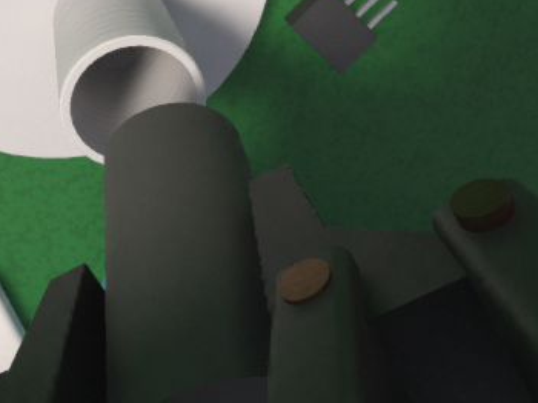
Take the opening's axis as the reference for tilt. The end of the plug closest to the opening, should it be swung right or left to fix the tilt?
It should be swung left.
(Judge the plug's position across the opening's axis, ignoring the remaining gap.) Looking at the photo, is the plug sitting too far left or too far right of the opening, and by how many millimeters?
Too far right, 3.2 mm
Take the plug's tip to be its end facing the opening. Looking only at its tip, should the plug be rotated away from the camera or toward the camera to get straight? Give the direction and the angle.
Away from the camera, 10°
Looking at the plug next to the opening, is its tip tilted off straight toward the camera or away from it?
Its tip is tilted off toward the camera.
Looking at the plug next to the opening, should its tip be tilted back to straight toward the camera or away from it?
Its tip should be tilted back away from the camera.
